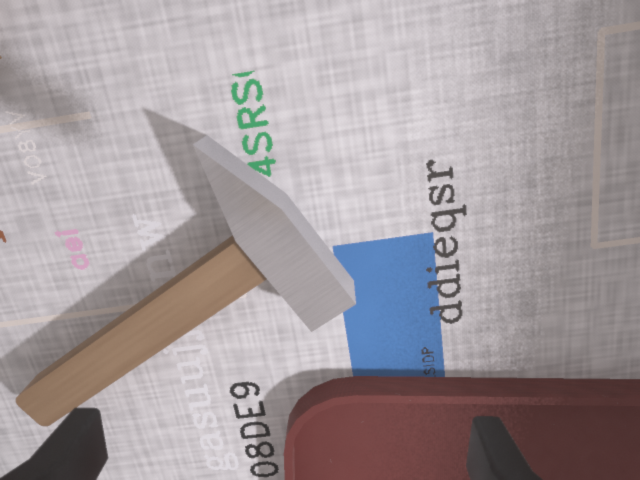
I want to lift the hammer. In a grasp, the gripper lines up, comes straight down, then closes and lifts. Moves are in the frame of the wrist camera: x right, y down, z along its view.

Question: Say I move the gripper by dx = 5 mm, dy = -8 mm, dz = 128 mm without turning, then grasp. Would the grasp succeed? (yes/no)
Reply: no

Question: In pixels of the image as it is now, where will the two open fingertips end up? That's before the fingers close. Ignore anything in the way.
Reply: (222, 322) and (404, 326)

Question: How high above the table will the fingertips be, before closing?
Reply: 8 mm

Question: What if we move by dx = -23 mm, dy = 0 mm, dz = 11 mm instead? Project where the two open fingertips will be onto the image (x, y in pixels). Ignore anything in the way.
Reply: (36, 419) and (371, 427)

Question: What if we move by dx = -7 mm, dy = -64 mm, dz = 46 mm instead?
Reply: (142, 197) and (409, 200)
